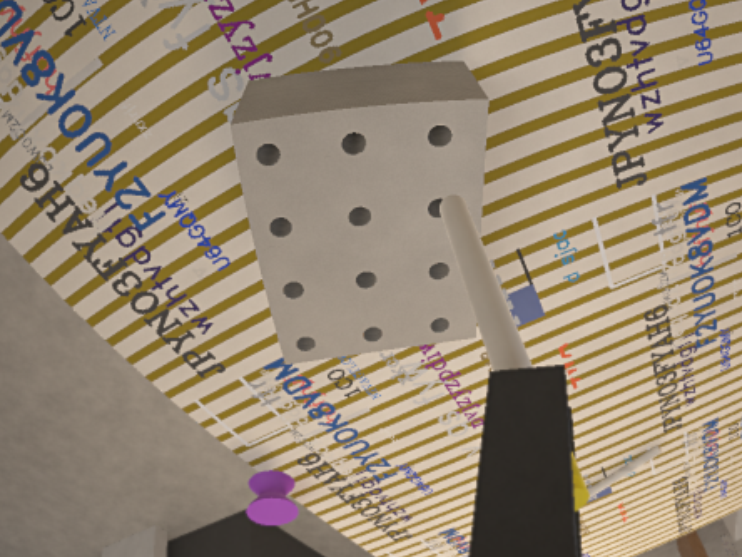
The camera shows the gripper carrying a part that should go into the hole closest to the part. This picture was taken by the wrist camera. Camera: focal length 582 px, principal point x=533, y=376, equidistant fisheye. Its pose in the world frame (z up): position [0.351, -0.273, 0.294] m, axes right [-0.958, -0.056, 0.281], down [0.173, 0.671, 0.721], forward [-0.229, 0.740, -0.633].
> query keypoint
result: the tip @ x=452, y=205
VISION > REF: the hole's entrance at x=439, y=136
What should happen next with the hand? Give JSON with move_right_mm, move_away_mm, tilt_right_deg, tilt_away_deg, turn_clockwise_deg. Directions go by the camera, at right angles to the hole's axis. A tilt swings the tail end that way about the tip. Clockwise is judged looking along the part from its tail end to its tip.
{"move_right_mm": 4.1, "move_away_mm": 0.2, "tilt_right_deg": 0, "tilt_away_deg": 0, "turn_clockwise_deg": 0}
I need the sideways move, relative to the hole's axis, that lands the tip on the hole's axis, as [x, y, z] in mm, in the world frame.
[-4.0, -0.9, 0.0]
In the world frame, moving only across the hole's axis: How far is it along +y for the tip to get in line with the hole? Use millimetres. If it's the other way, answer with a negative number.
-1
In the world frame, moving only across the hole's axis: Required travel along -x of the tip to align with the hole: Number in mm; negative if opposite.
+4
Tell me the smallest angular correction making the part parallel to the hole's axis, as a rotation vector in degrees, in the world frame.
[0, 0, 0]
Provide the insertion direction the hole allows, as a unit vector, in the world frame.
[0.00, 0.00, -1.00]
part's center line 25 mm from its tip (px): x=469, y=252
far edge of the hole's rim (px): x=443, y=146
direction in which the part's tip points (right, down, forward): [-0.29, -0.72, 0.63]
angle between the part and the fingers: 17 deg
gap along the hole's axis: 49 mm
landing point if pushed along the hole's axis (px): x=429, y=139
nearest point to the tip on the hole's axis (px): x=465, y=201
